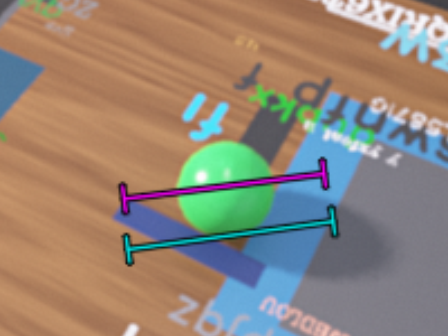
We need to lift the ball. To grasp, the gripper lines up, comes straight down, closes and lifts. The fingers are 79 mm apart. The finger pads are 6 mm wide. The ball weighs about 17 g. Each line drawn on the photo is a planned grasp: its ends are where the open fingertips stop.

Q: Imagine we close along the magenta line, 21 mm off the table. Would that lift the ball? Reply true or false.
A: true
